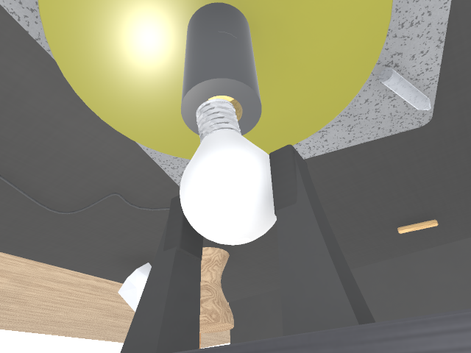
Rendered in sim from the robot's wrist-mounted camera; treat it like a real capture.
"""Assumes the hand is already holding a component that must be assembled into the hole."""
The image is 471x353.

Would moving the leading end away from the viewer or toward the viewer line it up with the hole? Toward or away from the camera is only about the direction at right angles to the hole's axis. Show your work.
Leading end at [215, 112], hole at [221, 112]
Gap along the axis ≈ 3.2 mm
Pushed straight in, it lands at [215, 106]
Its miss has a component of 6.6 px toward the viewer
Scale that way ≈ 2.16 px/mm
Offset = 6.6 / 2.16 = 3.1 mm
Final answer: away
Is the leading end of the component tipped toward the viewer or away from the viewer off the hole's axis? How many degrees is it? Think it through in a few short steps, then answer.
If it were straight, the component would be seen about 41° from end-on
It's seen about 48° from end-on
Its tail end leans 48 - 41 = 7° away from the viewer, so its leading end points toward the viewer
Final answer: toward, 7°
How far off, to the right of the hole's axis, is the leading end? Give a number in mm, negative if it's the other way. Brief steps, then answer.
Leading end at [215, 112], hole at [221, 112]
Gap along the axis ≈ 3.2 mm
Pushed straight in, it lands at [215, 106]
Its miss has a component of 6.3 px to the left
Scale that way ≈ 2.8 px/mm
Offset = 6.3 / 2.8 = 2.2 mm
Final answer: -2.2
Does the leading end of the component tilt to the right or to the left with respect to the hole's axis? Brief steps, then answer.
Leading end at [215, 112]
30 mm back along its center line: [231, 186]
If it were straight, that would be at [216, 182]
The difference has a component of 14.4 px to the right
At about 3.41 px/mm, that's 14.4 / 3.41 = 4.2 mm
Its tail end leans asin(4.2 / 30) = 8° that way, so its leading end points to the left
Final answer: left
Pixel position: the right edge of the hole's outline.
[242, 112]
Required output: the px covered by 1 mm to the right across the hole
2.8
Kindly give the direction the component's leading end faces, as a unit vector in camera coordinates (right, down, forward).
[-0.19, -0.85, 0.50]
